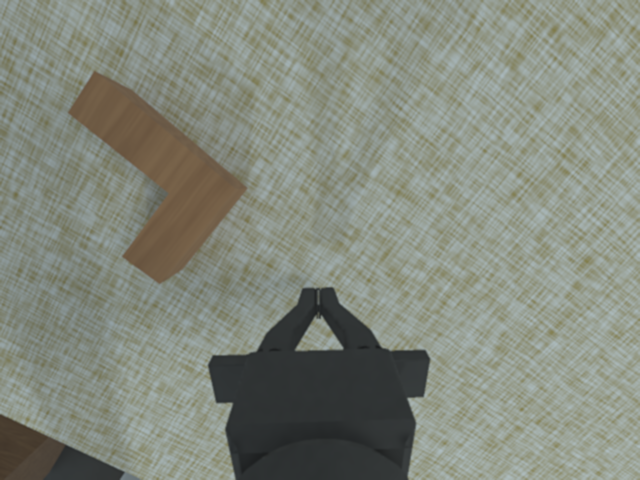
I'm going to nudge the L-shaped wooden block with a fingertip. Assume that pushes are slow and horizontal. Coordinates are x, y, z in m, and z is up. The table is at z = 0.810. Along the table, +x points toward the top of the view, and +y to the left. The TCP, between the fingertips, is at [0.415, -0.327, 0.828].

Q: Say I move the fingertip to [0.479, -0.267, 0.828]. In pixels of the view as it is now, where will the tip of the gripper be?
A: [214, 191]

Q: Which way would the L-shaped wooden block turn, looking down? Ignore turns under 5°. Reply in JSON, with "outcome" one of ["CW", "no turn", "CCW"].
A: {"outcome": "CCW"}
